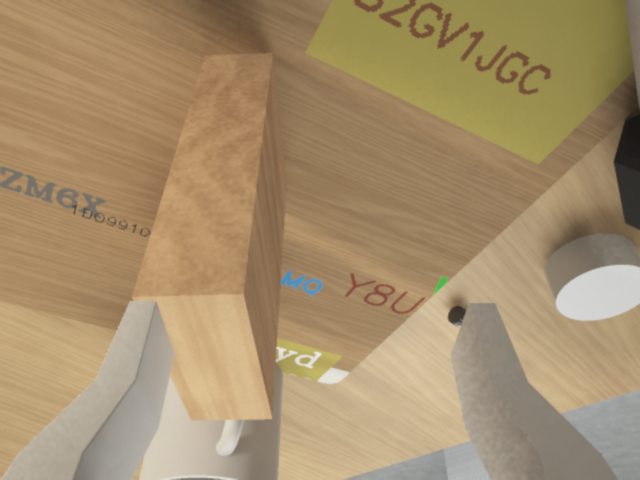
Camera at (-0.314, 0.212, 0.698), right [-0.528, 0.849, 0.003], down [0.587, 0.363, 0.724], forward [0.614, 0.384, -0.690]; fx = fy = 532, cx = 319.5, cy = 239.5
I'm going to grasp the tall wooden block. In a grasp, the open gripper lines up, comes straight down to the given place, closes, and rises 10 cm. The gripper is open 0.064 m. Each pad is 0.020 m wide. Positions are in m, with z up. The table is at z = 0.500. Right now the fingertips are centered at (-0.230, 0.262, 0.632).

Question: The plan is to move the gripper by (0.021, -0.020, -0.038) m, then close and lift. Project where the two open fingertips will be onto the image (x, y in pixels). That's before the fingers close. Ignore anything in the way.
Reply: (96, 230) and (328, 231)

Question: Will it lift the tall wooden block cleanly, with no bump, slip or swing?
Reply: Yes.

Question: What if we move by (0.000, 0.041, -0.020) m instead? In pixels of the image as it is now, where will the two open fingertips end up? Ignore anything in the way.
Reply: (324, 311) and (557, 312)

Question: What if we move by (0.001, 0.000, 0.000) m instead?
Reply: (164, 331) and (455, 333)
